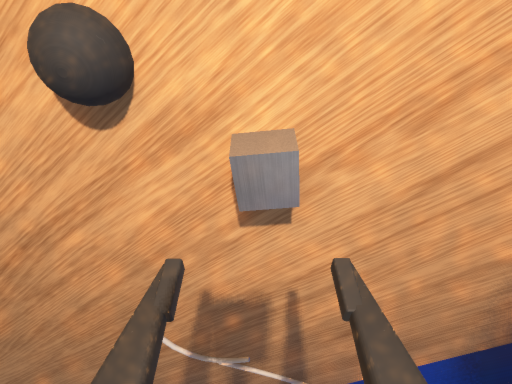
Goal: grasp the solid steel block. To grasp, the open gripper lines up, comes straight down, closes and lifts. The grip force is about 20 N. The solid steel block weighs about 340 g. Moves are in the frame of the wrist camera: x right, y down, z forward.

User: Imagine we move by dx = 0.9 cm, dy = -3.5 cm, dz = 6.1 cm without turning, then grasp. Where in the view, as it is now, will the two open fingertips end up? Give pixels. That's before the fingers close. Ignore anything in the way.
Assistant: (222, 183) and (320, 182)

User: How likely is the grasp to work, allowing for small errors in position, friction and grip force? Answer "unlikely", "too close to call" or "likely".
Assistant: likely

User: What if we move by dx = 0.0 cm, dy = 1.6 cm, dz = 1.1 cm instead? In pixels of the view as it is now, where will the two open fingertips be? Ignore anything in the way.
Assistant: (189, 295) and (325, 294)

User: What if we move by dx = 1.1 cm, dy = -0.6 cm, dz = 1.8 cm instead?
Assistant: (216, 240) and (344, 240)
